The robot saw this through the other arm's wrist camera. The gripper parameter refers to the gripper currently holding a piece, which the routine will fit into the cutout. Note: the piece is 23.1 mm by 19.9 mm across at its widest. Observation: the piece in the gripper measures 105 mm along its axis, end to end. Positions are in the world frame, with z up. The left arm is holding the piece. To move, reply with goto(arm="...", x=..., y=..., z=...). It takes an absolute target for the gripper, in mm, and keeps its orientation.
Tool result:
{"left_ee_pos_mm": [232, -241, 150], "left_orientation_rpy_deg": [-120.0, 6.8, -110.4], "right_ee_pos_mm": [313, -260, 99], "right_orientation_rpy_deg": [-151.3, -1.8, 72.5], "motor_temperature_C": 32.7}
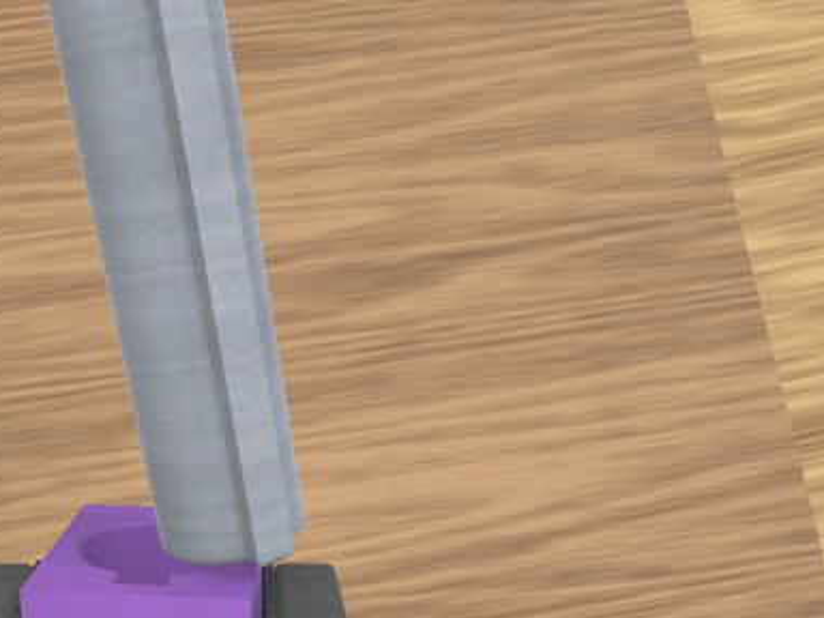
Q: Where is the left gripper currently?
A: [232, -241, 150]
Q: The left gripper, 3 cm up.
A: goto(arm="left", x=232, y=-241, z=180)
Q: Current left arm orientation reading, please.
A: [-120.0, 6.8, -110.4]
